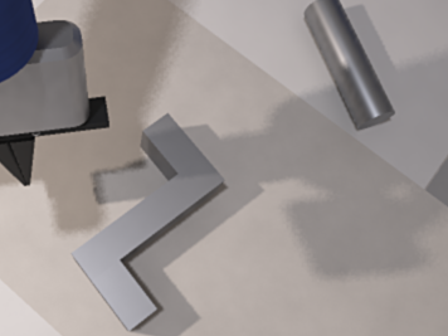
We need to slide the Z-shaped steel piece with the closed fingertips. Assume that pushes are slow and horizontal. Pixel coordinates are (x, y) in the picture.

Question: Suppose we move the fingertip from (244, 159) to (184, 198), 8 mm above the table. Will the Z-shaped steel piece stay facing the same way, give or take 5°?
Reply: Yes
